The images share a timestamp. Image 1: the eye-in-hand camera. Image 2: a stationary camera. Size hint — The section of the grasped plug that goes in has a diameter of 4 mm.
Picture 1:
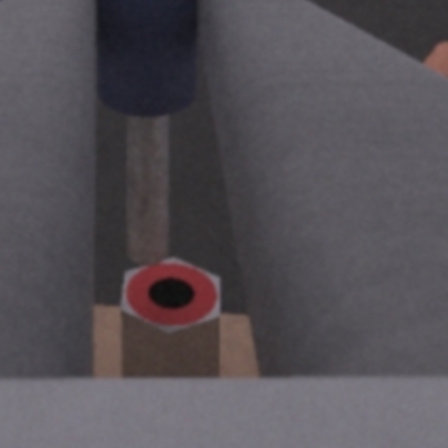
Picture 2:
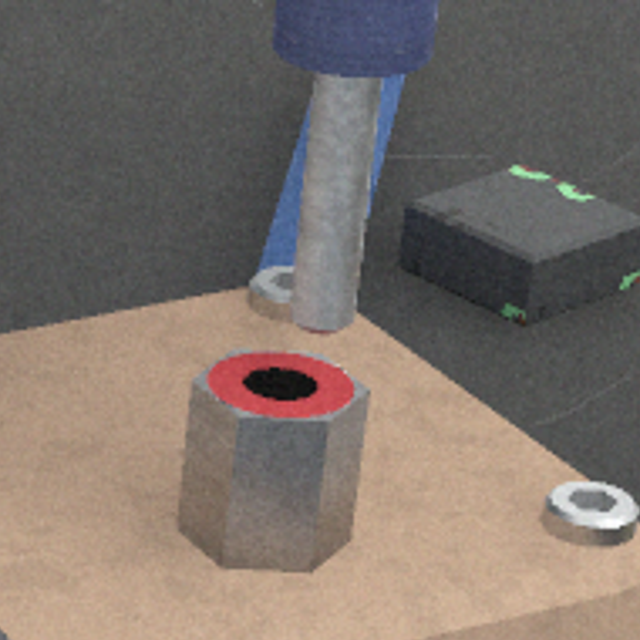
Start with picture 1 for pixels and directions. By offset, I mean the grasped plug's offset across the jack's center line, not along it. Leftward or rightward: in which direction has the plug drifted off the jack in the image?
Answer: Leftward

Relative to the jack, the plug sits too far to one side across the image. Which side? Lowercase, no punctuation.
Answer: left
